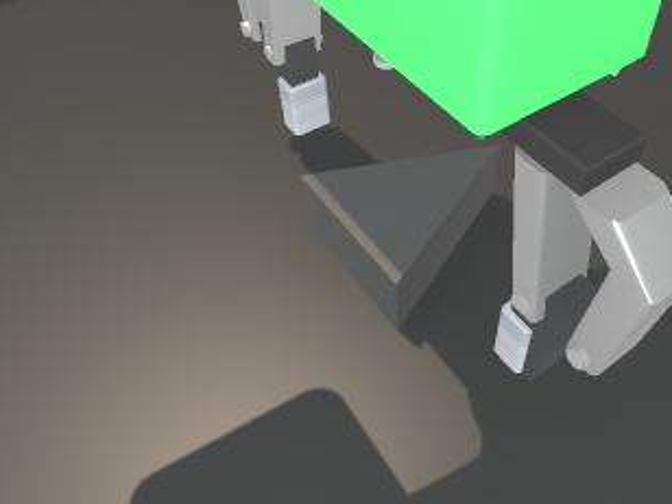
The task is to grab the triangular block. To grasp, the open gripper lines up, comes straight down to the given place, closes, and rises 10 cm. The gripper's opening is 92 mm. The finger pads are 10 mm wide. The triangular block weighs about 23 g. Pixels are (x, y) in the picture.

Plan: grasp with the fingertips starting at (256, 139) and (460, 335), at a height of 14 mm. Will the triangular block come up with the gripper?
Yes
